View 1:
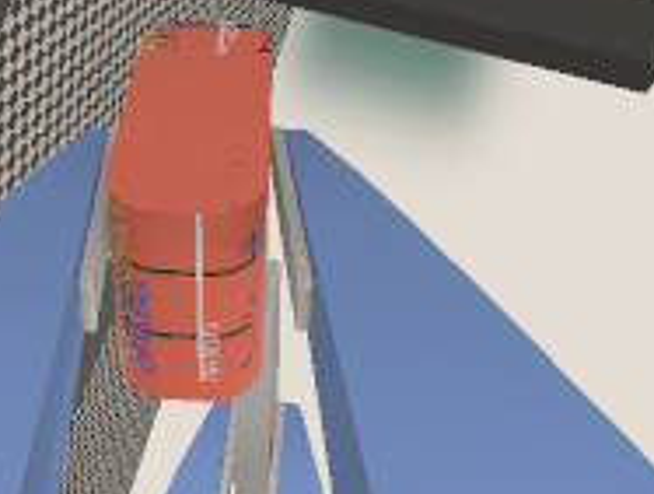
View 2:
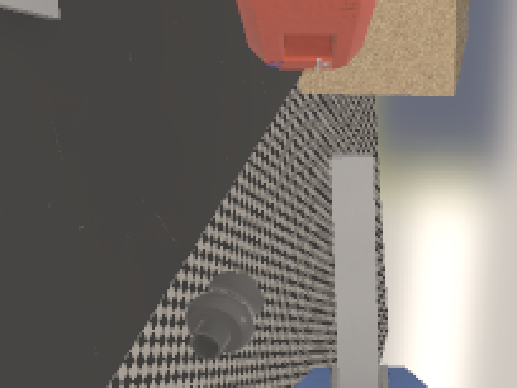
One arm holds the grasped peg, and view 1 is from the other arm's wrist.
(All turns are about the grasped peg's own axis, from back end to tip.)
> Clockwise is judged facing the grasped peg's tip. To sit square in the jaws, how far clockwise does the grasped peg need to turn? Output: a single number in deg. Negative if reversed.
-1.4
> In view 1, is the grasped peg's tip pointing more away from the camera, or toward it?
toward
